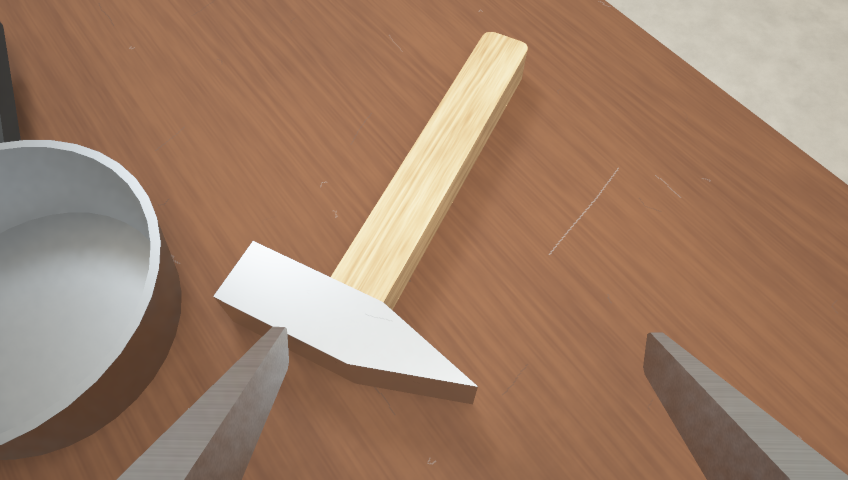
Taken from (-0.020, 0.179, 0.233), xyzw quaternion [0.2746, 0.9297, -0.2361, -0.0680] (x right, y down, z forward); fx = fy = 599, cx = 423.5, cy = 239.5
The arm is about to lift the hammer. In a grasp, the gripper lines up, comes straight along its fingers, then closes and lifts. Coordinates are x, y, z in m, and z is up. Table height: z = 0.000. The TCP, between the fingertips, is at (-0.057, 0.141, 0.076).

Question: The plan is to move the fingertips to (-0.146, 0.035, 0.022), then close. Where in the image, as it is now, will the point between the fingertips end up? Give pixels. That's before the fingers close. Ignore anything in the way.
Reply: (485, 96)

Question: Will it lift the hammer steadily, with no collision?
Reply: No

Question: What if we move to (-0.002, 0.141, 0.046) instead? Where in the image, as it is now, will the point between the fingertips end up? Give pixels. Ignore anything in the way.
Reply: (304, 479)

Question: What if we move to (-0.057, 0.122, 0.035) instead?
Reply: (426, 340)

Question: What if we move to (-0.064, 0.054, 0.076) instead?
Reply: (333, 124)

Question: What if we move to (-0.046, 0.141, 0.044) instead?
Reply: (430, 399)

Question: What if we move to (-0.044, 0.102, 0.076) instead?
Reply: (352, 263)

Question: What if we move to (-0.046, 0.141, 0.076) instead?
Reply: (431, 369)

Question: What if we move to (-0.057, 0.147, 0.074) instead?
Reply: (478, 368)

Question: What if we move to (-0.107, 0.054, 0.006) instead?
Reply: (436, 183)
